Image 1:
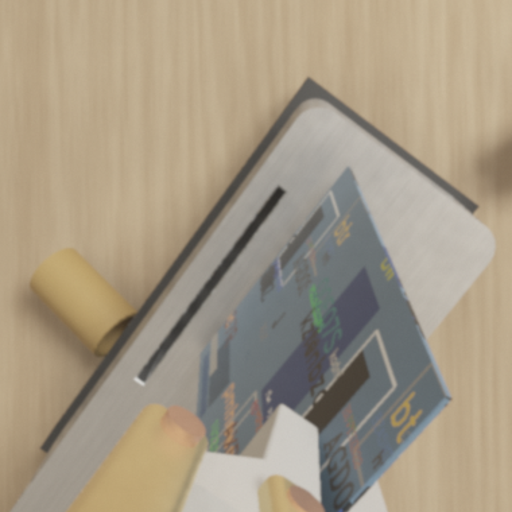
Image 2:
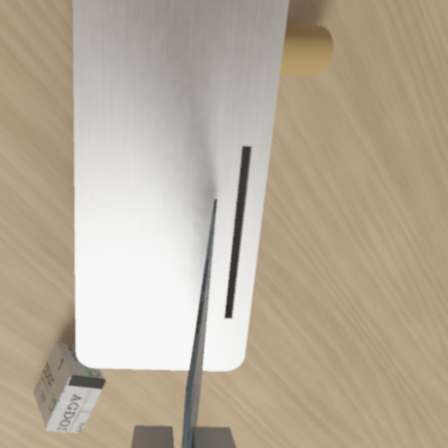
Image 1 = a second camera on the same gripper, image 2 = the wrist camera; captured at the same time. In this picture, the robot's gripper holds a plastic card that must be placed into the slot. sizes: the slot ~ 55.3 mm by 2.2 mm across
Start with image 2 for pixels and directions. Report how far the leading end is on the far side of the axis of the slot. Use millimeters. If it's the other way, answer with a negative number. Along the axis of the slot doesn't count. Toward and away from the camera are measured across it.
10.9
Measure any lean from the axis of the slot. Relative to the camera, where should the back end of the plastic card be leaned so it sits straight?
Away from the camera
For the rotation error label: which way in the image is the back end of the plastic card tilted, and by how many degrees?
Left, 7°
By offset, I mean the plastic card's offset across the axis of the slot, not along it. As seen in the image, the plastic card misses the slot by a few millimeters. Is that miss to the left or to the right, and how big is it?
To the left, 11.5 mm
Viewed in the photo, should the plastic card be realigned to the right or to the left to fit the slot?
Right
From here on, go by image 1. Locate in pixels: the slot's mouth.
(209, 287)
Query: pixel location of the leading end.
(272, 264)
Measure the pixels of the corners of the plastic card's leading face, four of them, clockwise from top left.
(343, 170), (347, 173), (207, 350), (203, 348)
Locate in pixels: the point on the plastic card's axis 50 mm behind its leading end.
(286, 391)
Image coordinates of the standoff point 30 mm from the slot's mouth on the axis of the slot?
(192, 330)
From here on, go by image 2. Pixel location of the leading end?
(208, 287)
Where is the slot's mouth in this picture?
(237, 238)
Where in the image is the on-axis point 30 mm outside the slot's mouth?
(256, 295)
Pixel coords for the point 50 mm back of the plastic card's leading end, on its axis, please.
(195, 394)
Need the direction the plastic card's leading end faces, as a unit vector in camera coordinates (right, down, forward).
[0.15, -0.27, 0.95]
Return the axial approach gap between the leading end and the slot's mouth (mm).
4.6 mm
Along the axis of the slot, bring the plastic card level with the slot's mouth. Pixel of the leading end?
(207, 278)
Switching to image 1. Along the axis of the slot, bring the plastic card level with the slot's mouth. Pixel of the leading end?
(273, 259)
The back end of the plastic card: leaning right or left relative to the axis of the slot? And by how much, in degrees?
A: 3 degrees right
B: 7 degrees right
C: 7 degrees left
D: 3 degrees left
B
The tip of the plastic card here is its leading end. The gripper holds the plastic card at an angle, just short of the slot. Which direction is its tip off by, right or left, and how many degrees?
Left, 7 degrees
